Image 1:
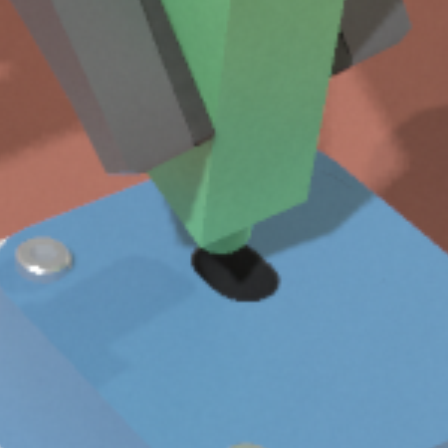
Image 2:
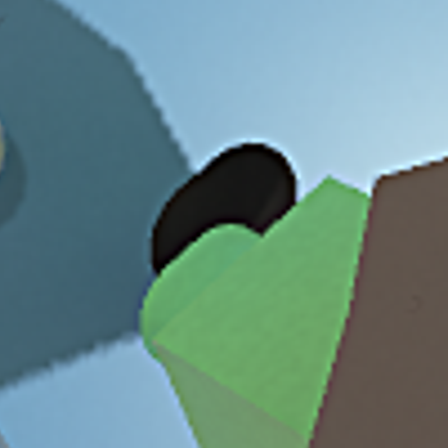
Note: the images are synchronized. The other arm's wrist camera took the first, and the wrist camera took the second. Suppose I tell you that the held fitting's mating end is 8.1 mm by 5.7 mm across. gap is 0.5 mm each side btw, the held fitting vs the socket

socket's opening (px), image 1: x=235, y=270
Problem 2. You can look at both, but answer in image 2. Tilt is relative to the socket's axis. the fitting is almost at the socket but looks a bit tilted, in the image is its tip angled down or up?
its tip is angled up.
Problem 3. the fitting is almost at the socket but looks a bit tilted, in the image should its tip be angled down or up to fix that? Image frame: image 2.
its tip should be angled down.
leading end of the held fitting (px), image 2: x=198, y=291
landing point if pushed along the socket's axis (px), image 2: x=174, y=271
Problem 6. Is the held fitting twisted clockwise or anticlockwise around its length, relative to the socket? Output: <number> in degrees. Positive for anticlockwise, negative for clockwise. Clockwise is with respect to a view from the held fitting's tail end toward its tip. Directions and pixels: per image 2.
-5
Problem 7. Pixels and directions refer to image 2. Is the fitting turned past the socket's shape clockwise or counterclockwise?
clockwise
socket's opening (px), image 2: x=226, y=221
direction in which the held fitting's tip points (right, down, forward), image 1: [0.11, 0.53, 0.84]
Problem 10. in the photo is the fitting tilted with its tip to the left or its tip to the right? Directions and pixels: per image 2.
left
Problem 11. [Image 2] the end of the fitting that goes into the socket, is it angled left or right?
left
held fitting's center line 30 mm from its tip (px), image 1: x=241, y=15
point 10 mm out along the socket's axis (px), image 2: x=303, y=276
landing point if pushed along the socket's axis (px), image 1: x=209, y=248
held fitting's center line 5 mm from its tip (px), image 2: x=253, y=324
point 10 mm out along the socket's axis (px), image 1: x=250, y=191
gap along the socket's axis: 0.34 cm
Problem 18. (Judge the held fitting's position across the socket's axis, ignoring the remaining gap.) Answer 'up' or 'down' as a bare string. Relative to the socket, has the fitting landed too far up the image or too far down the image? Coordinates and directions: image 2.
down
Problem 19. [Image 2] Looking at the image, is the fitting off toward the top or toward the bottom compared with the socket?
It's off toward the bottom of the image.
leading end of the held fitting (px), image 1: x=214, y=222
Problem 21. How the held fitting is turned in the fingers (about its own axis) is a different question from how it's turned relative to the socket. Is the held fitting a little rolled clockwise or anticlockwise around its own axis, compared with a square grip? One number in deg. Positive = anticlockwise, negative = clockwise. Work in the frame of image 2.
-5
